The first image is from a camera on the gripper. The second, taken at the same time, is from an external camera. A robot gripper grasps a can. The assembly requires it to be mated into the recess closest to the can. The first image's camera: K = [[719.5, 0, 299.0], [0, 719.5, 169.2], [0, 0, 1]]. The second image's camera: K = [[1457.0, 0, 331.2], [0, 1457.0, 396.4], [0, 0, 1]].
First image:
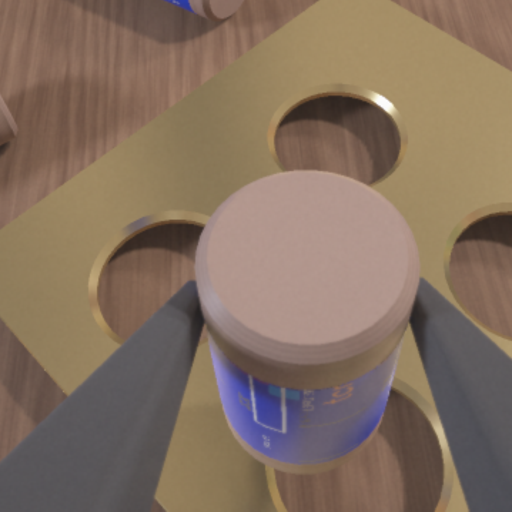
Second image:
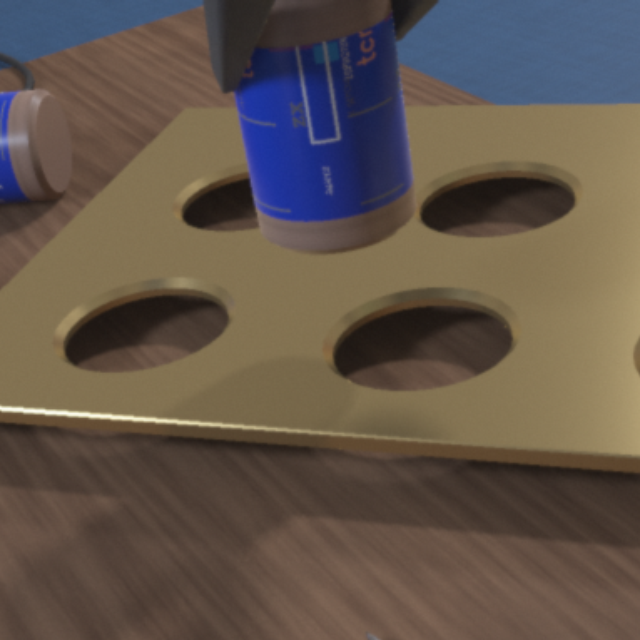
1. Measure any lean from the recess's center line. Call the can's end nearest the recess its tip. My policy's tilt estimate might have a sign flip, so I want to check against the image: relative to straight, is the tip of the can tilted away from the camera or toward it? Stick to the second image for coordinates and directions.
The tip is tilted toward the camera.
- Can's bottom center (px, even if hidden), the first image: (303, 392)
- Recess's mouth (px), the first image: (359, 458)
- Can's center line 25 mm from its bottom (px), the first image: (305, 341)
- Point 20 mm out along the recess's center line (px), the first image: (364, 434)
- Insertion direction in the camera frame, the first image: [0.01, 0.59, 0.81]
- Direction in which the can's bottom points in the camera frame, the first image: [-0.01, 0.62, 0.78]
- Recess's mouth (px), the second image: (421, 336)
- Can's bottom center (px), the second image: (339, 224)
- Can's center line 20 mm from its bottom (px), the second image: (325, 136)
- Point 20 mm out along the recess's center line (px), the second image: (410, 258)
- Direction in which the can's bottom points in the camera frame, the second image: [0.15, 0.86, 0.50]
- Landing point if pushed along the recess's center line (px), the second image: (358, 344)
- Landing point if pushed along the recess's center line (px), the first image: (304, 434)
